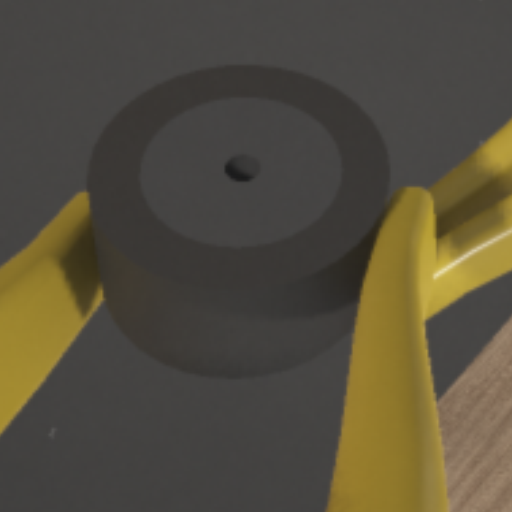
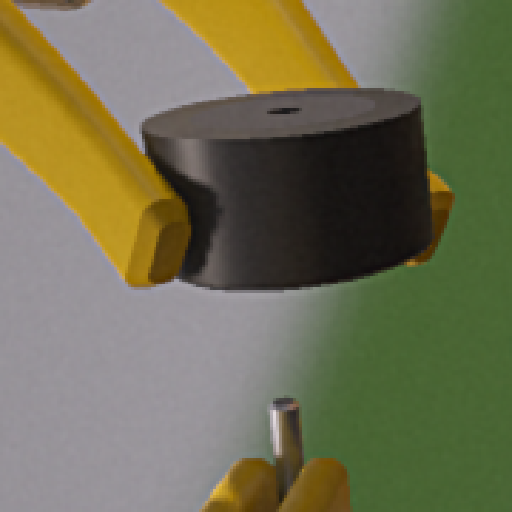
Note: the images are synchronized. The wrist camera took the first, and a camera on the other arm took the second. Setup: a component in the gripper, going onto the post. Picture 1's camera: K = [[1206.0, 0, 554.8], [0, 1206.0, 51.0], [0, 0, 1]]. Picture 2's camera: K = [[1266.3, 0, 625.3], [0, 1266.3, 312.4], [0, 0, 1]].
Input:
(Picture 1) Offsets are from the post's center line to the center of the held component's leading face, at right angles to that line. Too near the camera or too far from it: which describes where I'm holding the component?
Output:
Too near the camera.
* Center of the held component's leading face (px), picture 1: (244,262)
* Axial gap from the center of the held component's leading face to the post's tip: 13.9 mm
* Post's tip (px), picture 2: (283,401)
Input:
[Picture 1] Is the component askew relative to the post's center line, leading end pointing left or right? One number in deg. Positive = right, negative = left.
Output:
-2
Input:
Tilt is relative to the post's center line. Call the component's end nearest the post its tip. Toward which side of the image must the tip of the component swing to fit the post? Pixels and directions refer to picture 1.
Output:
Right
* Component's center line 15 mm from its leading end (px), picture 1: (243,195)
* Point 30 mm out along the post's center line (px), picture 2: (262,178)
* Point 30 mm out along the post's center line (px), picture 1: (372,106)
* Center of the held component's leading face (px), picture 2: (303,251)
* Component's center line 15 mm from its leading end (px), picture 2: (289,150)
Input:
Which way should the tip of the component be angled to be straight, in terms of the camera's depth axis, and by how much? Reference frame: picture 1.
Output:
Toward the camera, 2°
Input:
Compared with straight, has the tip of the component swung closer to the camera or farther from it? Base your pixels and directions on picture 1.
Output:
farther
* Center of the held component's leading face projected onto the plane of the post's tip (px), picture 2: (311,341)
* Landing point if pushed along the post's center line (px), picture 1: (248,319)
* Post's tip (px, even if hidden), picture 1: (368,236)
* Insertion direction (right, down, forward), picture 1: [-0.12, 0.73, 0.67]
